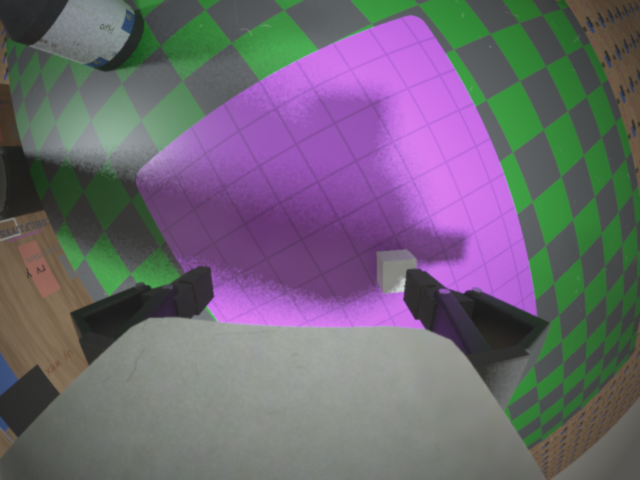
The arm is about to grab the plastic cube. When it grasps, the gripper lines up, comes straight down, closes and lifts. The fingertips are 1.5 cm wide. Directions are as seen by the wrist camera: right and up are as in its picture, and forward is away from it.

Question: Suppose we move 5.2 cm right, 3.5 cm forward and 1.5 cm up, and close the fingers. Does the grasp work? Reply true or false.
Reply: true

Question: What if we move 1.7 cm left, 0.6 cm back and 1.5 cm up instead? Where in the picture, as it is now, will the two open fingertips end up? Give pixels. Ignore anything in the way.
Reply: (177, 253) and (374, 255)

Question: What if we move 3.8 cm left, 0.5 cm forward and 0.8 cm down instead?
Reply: (158, 292) and (328, 301)

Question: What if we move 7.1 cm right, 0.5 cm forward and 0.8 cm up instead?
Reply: (352, 266) and (509, 263)

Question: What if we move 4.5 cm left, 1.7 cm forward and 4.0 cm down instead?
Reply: (164, 336) and (314, 349)

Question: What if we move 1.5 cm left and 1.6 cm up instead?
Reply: (187, 250) and (376, 252)

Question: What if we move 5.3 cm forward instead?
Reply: (241, 271) and (381, 272)

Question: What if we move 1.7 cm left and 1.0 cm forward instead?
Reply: (192, 278) and (368, 282)
